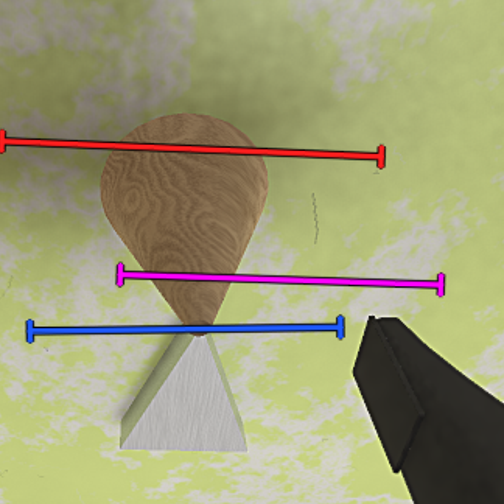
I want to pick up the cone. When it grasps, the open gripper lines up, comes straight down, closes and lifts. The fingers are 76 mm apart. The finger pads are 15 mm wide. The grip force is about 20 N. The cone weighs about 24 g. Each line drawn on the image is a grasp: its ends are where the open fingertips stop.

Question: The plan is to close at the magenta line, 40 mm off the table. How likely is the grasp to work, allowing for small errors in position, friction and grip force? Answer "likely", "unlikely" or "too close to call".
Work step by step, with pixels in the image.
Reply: Open fingertips: (120, 274) and (440, 284)
Way in: clear.
The fingers overlap it by 16 mm from their tips.
Width at the pads: 17 mm
Once gripped, the pads press on it about 20° from head-on.
Weight: about 24 g
Center of mass: (187, 221), 1 mm horizontally from the middle of where it's gripped
The pads can hold that.
Answer: likely
